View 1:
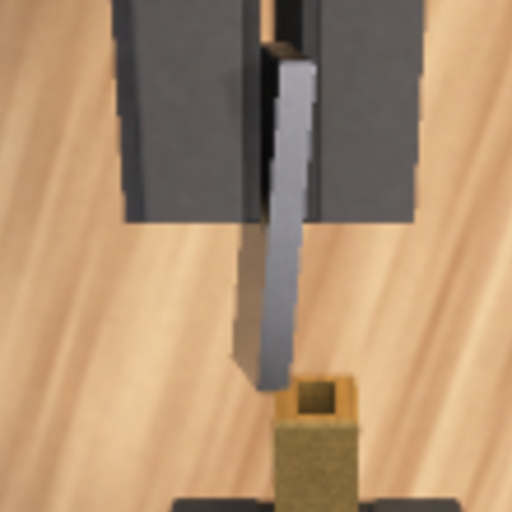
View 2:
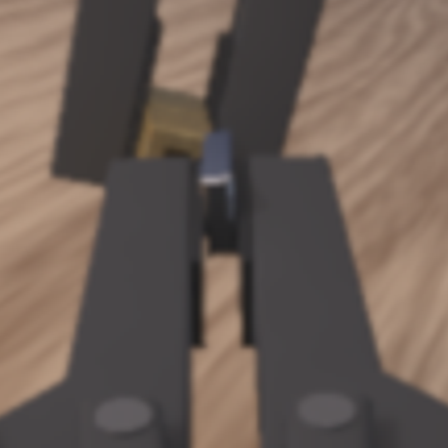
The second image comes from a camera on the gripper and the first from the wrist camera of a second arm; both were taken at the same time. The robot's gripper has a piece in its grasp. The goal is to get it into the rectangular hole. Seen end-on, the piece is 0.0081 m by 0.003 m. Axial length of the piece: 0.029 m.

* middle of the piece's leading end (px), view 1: (259,376)
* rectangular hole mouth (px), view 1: (316,397)
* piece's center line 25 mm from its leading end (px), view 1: (280,93)
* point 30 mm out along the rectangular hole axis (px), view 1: (316,62)
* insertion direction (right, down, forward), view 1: [0.00, 0.93, 0.37]
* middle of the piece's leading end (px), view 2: (221,165)
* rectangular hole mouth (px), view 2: (170,183)
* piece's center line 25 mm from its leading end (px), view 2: (219,210)
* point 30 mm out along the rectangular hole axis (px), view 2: (182,253)
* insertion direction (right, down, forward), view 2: [-0.09, -0.19, 0.98]
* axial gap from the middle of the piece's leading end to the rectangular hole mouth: 3.3 mm
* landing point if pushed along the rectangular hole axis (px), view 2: (219,159)
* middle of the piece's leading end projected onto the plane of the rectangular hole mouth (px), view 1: (260,412)
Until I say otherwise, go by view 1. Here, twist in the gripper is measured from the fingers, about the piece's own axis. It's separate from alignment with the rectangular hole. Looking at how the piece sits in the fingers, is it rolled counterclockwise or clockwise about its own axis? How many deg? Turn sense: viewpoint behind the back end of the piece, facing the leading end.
counterclockwise, 4°
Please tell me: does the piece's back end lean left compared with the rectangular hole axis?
no
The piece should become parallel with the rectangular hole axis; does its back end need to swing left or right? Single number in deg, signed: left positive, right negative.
+5
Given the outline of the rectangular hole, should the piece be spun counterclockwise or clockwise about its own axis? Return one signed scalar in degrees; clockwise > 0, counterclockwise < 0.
+18
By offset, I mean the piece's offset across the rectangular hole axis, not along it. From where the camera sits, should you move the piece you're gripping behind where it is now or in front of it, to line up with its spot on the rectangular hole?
Behind
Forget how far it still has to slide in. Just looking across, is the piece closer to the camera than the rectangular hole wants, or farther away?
closer
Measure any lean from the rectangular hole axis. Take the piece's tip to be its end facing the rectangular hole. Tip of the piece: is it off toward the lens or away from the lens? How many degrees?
Away from the lens, 2°
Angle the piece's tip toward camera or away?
toward
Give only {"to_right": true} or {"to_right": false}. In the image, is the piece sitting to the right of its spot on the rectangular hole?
{"to_right": false}
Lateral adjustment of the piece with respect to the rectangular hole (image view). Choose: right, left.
Right
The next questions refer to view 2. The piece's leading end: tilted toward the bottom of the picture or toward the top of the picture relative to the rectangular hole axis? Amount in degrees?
down, 3°
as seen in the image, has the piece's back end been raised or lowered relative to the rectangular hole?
it's been raised.
